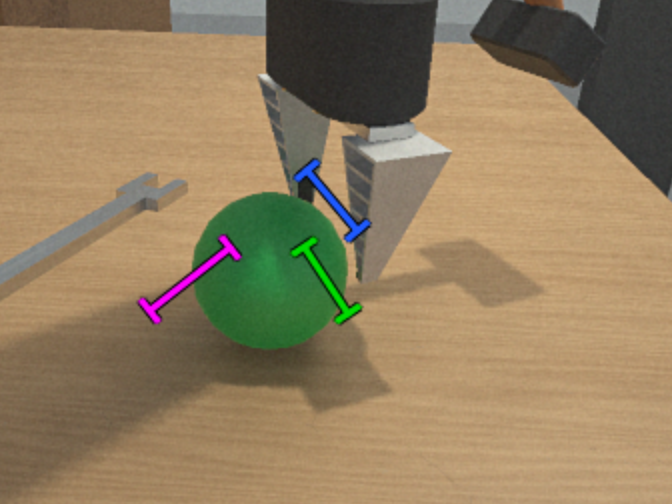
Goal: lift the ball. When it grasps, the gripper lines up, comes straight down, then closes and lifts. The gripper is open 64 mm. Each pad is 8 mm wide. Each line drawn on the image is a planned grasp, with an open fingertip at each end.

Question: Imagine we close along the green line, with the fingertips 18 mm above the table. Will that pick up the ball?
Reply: No.
